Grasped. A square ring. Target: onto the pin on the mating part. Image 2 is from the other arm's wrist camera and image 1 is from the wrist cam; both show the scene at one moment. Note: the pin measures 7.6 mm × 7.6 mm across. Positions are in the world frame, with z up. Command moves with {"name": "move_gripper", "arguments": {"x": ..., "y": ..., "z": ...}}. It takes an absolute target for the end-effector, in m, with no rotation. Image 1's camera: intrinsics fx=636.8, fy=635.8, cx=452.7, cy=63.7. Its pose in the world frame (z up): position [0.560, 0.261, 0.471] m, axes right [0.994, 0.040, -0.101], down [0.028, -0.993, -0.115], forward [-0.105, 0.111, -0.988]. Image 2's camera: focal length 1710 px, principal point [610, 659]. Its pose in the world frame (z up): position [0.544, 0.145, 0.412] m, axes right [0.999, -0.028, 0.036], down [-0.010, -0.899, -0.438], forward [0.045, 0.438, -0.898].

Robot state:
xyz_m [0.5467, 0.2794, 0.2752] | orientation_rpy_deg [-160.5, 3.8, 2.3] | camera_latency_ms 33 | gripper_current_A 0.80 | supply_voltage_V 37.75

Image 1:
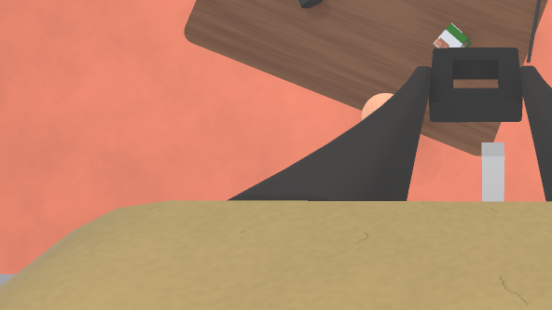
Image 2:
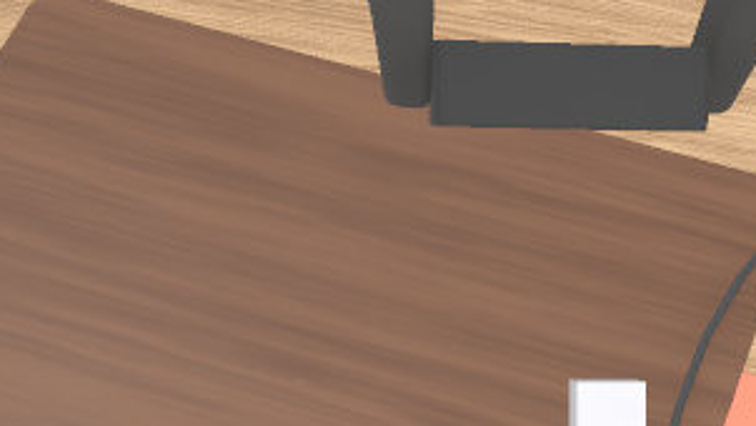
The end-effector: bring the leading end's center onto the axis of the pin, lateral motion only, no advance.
{"name": "move_gripper", "arguments": {"x": 0.5518, "y": 0.2831, "z": 0.2705}}

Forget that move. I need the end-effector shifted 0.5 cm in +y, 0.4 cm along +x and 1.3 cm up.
{"name": "move_gripper", "arguments": {"x": 0.5507, "y": 0.2844, "z": 0.2882}}
